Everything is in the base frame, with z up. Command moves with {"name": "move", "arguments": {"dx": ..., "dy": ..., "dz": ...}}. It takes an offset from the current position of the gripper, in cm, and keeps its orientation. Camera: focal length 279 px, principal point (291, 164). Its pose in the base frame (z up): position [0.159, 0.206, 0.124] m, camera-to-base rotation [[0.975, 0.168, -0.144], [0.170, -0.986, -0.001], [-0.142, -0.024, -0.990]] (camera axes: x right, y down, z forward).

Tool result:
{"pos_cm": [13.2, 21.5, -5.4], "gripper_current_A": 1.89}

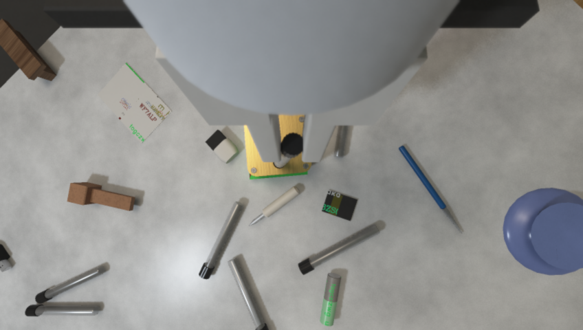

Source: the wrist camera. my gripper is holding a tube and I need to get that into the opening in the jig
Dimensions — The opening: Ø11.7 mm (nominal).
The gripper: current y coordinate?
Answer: 21.5 cm
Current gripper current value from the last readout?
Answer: 1.89 A
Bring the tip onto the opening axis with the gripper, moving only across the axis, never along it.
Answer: {"name": "move", "arguments": {"dx": 0.0, "dy": 0.0, "dz": 0.0}}
